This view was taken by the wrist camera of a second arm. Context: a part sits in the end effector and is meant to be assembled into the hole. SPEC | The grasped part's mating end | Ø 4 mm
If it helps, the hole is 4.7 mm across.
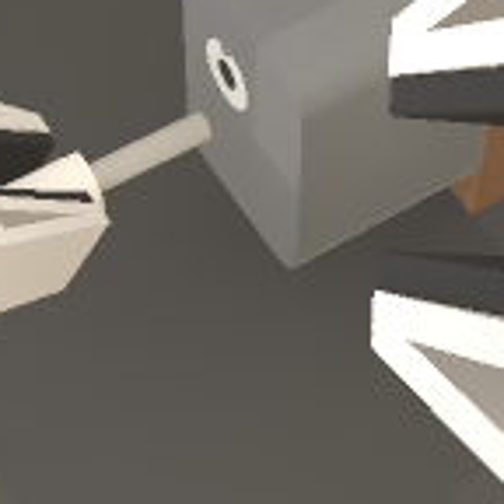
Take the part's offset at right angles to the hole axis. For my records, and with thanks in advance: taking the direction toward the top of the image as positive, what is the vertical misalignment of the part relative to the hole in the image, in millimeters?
-4.8 mm
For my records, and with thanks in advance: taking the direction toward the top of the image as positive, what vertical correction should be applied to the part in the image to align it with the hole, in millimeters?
+4.8 mm
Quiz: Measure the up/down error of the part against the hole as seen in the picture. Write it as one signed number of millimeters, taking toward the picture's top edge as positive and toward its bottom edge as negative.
-4.8 mm
